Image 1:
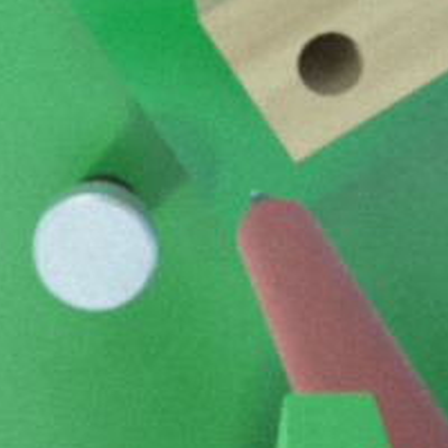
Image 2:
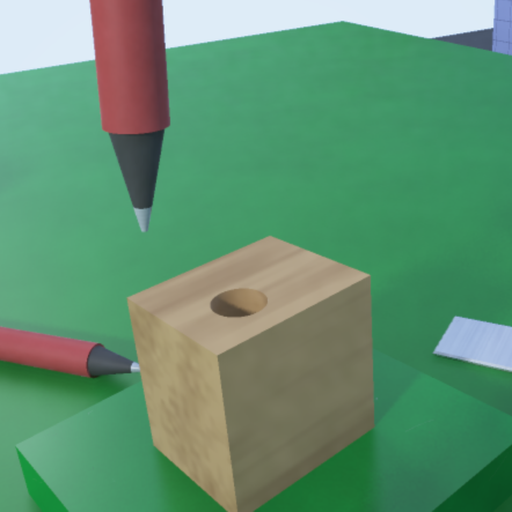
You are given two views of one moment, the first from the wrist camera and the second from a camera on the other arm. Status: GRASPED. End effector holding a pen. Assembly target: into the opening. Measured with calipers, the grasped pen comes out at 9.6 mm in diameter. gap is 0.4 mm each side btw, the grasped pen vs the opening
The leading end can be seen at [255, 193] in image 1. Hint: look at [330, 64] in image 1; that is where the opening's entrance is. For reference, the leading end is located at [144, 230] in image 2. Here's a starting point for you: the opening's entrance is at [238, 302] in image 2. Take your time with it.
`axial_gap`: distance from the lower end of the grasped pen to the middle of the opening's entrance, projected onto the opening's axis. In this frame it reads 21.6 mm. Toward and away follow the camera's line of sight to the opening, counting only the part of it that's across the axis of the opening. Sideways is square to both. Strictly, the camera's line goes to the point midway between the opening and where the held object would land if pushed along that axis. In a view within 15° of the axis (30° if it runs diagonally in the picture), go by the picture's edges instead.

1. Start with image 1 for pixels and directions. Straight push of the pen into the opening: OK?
No. Swing the pen's rear end 4° left, pivoting on its leading end. Move the pen 17.9 mm right and 6.3 mm towards the camera. Then guide it straight in.

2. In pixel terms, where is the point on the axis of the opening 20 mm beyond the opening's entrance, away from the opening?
[356, 94]

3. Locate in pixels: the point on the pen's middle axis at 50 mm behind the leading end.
[356, 389]

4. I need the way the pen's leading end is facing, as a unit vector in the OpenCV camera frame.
[0.02, -0.18, 0.98]

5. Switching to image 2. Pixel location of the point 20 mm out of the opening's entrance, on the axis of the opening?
[227, 198]

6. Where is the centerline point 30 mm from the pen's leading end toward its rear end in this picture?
[127, 21]

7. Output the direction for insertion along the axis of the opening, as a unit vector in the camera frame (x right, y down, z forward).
[0.11, 0.91, 0.40]

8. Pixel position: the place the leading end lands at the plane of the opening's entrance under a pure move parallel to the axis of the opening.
[165, 353]

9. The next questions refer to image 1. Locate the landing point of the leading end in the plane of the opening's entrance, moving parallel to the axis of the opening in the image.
[243, 147]

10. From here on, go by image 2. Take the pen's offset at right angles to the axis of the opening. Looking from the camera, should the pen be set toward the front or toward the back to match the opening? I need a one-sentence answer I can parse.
It should be set toward the back.

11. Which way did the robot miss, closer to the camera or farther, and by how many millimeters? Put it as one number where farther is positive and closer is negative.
-13.3 mm
